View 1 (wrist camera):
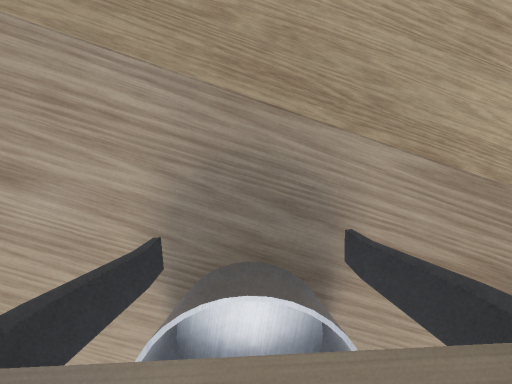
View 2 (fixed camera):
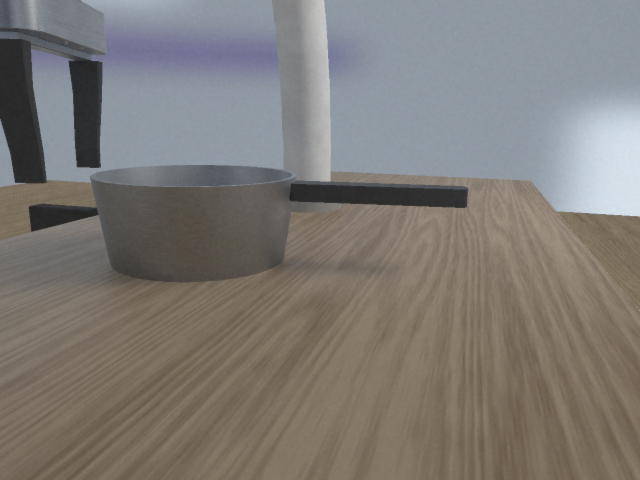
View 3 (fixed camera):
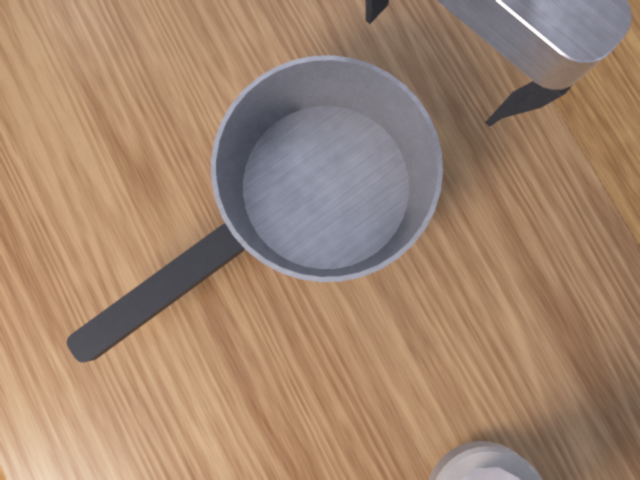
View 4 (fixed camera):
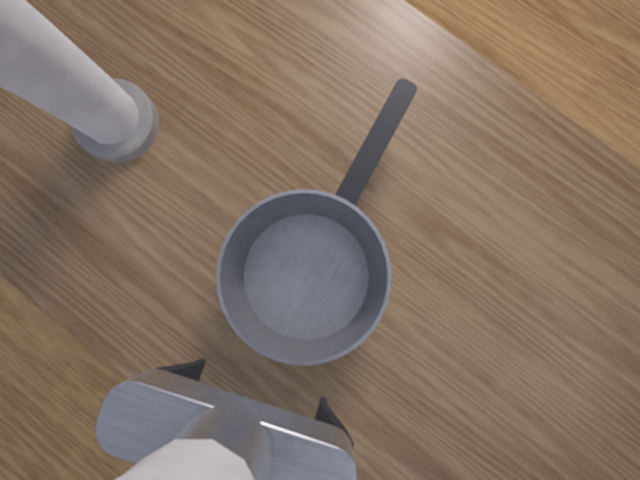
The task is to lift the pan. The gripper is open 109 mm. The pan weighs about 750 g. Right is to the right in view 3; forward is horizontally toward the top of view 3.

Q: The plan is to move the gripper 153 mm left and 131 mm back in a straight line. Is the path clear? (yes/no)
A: no
